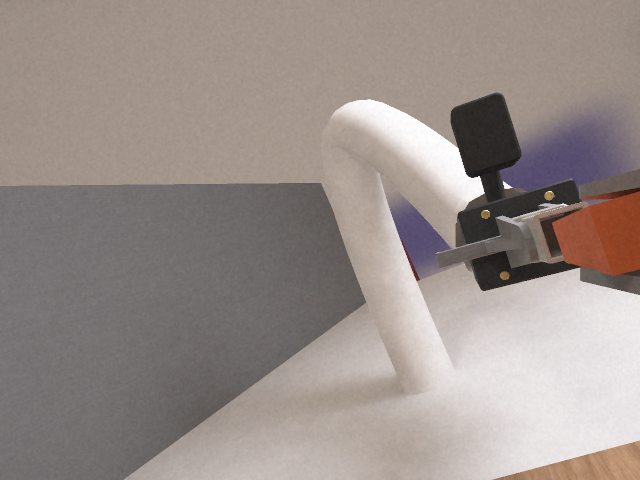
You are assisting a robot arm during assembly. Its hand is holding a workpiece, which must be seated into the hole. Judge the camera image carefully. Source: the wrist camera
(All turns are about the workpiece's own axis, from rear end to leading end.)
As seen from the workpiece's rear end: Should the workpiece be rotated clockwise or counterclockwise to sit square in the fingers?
Clockwise

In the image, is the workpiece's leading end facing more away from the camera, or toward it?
Away

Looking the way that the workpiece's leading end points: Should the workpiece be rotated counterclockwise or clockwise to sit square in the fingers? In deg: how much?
16° clockwise
